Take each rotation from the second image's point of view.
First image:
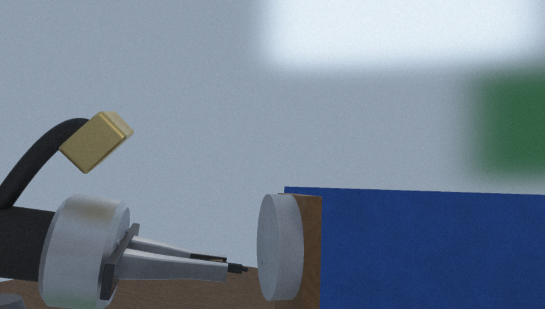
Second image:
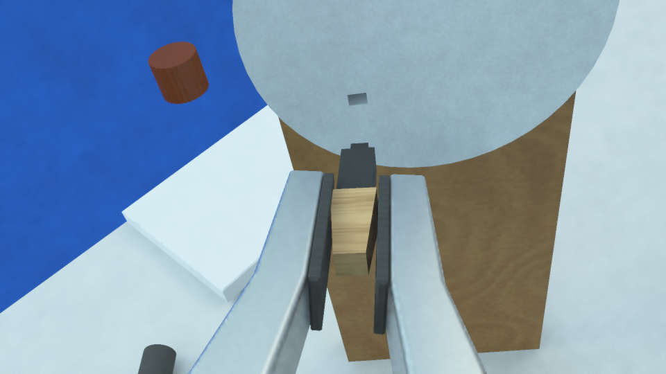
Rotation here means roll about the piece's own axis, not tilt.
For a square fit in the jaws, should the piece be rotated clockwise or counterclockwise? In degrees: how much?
Clockwise, 6°
